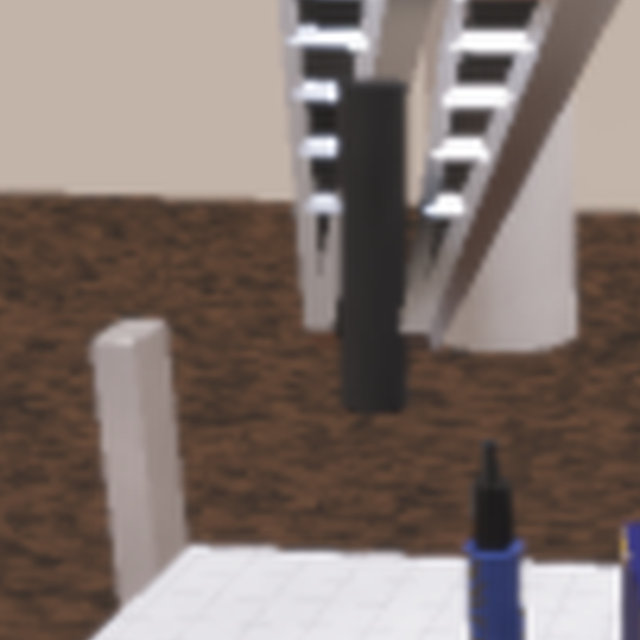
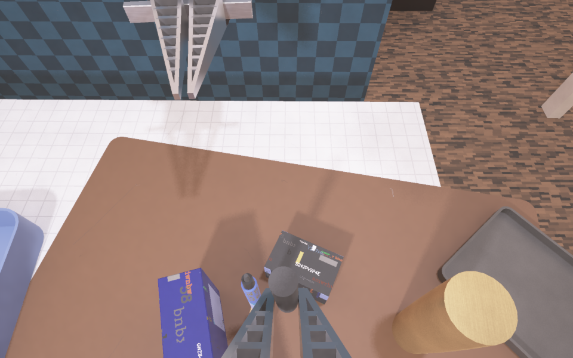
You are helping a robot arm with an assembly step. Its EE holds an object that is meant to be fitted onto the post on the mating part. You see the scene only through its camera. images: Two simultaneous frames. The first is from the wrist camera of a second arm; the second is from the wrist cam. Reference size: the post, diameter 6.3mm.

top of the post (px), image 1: [489, 441]
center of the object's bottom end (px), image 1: [374, 407]
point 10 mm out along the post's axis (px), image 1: [486, 372]
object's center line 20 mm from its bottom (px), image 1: [373, 272]
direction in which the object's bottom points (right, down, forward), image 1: [-0.05, 0.96, 0.27]
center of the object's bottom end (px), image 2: [287, 301]
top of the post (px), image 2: [245, 275]
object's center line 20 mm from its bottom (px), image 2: [285, 294]
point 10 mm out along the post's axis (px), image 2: [243, 269]
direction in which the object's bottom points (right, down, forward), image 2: [0.03, 0.46, 0.89]
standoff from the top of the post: 0.4 mm
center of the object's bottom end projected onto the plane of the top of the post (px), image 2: [287, 301]
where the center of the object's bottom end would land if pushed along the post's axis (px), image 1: [375, 410]

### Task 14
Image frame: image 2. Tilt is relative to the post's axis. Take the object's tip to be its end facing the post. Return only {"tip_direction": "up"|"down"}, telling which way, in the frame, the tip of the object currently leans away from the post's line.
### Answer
{"tip_direction": "up"}

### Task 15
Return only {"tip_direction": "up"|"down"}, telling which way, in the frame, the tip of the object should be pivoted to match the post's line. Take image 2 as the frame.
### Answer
{"tip_direction": "down"}

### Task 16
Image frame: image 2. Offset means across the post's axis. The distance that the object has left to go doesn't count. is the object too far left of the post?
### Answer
no

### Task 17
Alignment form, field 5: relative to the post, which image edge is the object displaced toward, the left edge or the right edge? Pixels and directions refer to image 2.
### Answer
Right edge

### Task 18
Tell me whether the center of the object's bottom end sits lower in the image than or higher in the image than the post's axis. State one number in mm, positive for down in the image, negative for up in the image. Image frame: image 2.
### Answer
+11.6

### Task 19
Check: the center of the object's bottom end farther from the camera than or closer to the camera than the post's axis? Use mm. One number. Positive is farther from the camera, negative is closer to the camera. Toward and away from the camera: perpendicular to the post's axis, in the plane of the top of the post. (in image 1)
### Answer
+16.4

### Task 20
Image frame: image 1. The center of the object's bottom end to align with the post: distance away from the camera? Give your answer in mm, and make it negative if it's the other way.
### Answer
-16.4
